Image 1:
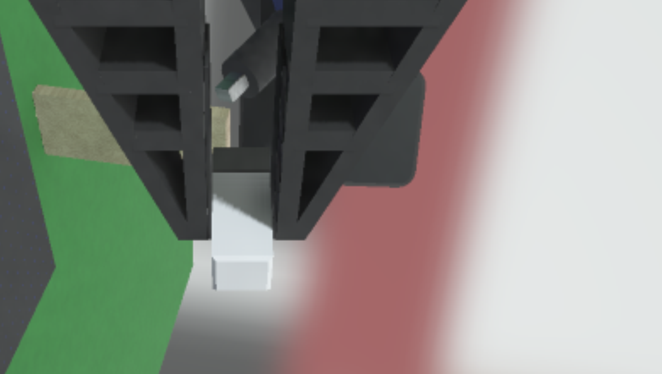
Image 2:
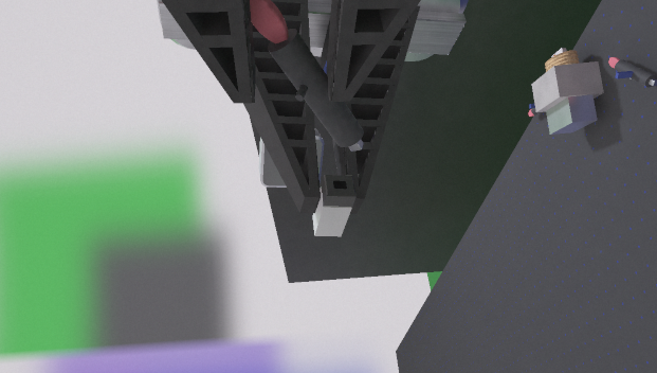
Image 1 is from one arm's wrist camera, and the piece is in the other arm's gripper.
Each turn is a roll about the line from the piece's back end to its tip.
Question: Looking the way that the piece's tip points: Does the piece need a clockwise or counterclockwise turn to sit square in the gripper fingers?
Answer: counterclockwise
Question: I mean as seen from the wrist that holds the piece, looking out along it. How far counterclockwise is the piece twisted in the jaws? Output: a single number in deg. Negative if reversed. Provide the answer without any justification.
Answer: -23
